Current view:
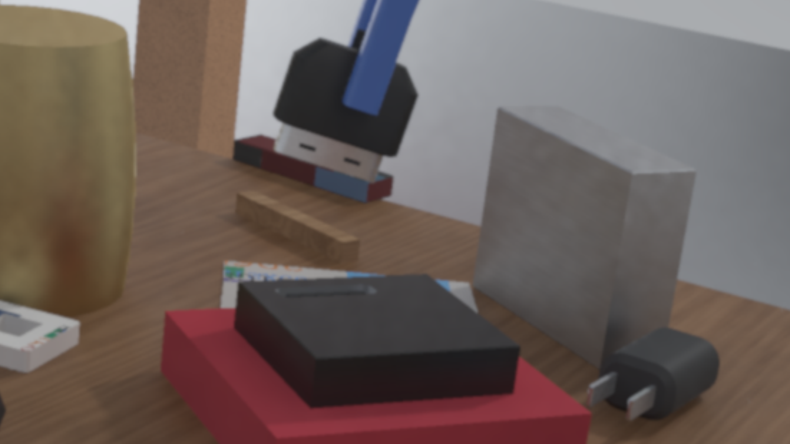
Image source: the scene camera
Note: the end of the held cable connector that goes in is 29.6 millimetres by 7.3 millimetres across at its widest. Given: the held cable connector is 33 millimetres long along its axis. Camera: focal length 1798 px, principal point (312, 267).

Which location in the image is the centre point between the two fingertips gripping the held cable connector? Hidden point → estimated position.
(354, 100)

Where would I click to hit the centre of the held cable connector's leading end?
(323, 165)

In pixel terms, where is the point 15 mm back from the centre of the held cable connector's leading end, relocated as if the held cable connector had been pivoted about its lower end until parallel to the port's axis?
(329, 113)

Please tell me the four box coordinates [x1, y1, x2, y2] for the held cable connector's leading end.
[273, 148, 374, 182]

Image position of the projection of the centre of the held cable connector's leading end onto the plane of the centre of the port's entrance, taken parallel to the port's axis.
(310, 288)

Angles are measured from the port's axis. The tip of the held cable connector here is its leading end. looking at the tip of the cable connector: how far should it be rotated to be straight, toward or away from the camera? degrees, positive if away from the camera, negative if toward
+6°

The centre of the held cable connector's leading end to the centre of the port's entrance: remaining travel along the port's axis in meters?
0.037 m

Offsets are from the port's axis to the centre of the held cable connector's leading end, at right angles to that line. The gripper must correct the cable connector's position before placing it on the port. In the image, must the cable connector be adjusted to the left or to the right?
To the right

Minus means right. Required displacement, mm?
-5 mm

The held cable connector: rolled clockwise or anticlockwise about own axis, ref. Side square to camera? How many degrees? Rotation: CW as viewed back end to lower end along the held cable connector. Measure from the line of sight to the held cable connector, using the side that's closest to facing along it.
anticlockwise, 9 degrees

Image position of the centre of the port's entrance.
(326, 290)

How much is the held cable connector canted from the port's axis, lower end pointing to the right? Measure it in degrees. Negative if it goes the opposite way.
-13

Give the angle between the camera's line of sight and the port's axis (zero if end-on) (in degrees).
71 degrees

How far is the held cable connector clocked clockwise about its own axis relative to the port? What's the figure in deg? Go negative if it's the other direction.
+19

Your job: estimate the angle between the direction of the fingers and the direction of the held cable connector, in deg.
0 degrees

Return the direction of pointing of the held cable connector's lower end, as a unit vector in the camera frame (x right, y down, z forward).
[-0.32, 0.92, 0.22]

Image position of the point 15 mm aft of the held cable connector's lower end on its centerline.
(341, 114)

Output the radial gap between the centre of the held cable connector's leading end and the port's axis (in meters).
0.005 m
